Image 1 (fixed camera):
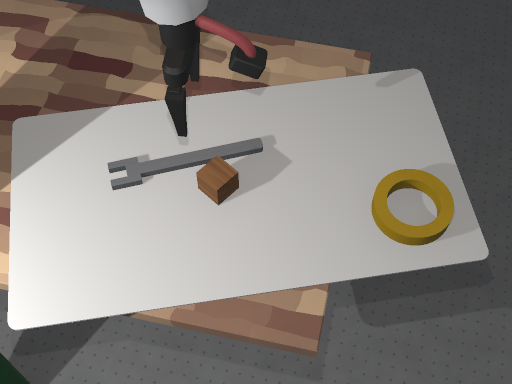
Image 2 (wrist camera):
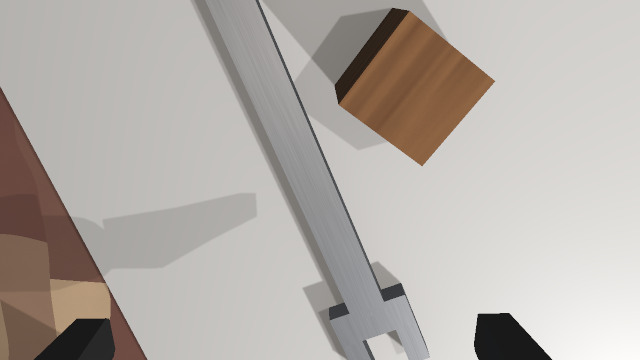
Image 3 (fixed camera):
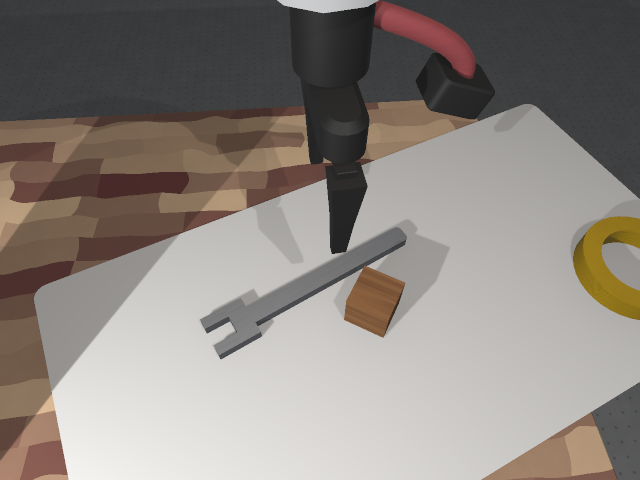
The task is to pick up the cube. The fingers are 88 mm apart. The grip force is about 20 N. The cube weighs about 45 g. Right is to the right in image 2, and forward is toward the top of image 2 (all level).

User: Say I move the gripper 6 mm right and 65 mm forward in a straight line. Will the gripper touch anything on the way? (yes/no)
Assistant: no
